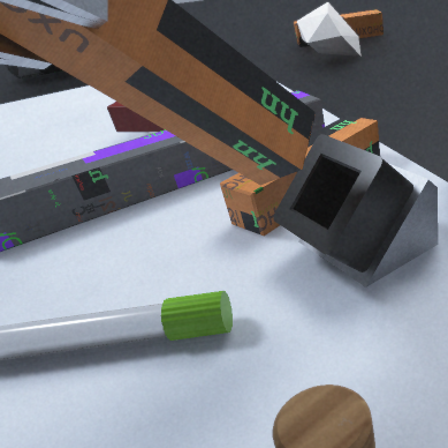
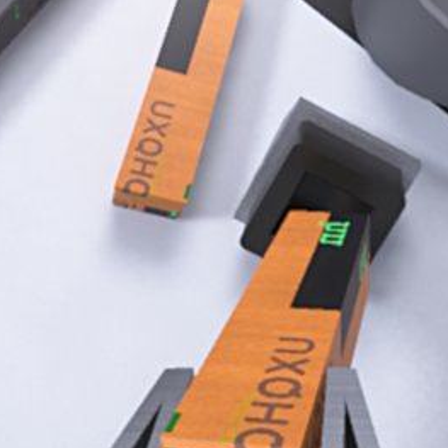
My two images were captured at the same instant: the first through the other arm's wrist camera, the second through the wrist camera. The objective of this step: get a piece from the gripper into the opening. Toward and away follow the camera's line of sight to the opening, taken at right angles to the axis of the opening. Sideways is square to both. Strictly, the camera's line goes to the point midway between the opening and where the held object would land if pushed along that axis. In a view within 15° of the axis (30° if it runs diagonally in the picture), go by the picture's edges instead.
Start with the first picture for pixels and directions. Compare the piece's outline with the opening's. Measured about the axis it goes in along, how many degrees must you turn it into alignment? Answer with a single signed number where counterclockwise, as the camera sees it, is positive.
-29 degrees
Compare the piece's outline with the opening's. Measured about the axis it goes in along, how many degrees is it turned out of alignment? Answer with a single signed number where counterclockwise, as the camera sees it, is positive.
+29 degrees
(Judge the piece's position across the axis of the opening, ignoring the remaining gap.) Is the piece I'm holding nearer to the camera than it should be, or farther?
It's nearer than it should be.
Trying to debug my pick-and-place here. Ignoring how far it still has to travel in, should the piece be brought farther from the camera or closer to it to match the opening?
Farther
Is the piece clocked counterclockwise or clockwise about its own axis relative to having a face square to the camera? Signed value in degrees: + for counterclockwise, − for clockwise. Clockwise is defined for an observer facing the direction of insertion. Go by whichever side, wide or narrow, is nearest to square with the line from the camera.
+35
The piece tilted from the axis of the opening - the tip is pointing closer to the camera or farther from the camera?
Closer
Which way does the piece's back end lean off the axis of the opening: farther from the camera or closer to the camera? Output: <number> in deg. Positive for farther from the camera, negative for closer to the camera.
+7
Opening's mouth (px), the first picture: (323, 191)
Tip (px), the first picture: (289, 151)
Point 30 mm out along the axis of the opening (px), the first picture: (240, 137)
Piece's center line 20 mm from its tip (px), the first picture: (221, 105)
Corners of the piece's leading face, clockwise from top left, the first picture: (277, 134), (314, 117), (302, 169), (265, 183)
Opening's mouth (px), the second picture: (322, 222)
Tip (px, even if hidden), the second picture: (330, 249)
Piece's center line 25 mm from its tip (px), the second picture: (306, 310)
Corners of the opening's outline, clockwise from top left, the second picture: (307, 174), (374, 209), (337, 270), (270, 236)
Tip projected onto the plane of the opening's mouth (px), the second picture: (334, 212)
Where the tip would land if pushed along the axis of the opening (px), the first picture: (332, 180)
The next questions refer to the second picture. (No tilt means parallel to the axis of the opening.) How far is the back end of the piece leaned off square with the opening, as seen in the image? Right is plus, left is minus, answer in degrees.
-7°
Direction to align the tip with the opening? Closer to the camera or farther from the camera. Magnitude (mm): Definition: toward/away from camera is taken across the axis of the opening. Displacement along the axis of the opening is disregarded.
3 mm farther
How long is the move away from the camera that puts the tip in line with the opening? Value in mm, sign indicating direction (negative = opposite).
+3
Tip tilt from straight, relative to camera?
3° away from the camera.
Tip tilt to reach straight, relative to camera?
3° toward the camera.
